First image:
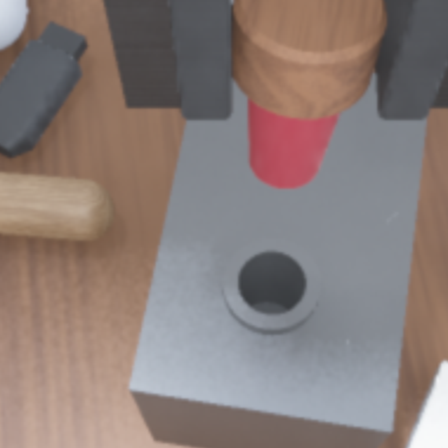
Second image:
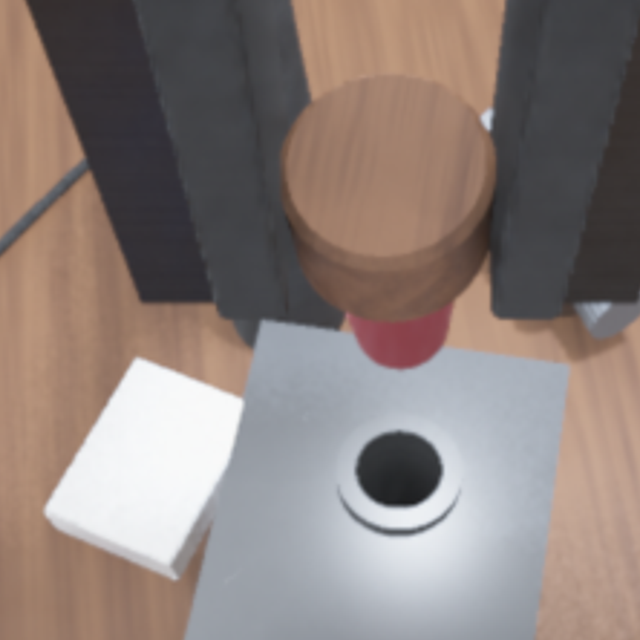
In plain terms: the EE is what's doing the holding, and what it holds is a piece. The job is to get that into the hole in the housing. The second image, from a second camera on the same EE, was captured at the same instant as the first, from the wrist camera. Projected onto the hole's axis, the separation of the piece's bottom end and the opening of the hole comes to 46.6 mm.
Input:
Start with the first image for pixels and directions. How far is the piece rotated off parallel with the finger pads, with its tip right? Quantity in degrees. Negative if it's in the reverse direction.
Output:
-3
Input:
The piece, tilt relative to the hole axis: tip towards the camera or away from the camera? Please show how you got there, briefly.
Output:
If it were straight, the piece would be seen about 31° from end-on
It's seen about 40° from end-on
Its top leans 40 - 31 = 9° away from the camera, so its tip points towards the camera
=> Towards
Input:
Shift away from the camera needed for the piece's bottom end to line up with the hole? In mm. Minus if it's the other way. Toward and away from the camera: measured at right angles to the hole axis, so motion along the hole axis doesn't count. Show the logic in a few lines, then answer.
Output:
The first image: tip at [284, 160], hole at [272, 282]
The second image: tip at [401, 325], hole at [399, 469]
Let g be the gap along the axis, d the offset away from the first image's camera, and s the offset to the right in the first image
s ≈ -0.2 mm
In the first image it looks 21.0 mm out along the axis: 0.39 g + 0.92 d = 21.0
In the second image it looks 18.3 mm out along the axis: 0.46 g - 0.89 d + 0.08 s = 18.3
Solving: g = 46.1 mm, d = 3.3 mm
=> -3.3
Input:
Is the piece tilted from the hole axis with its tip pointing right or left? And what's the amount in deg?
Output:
Left, 2°
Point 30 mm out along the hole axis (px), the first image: [278, 221]
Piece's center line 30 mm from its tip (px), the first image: [308, 18]
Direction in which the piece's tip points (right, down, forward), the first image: [-0.06, 0.44, 0.90]
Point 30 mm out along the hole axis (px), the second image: [401, 374]
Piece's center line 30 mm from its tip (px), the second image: [387, 183]
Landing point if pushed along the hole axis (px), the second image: [398, 486]
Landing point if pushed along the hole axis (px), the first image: [272, 269]
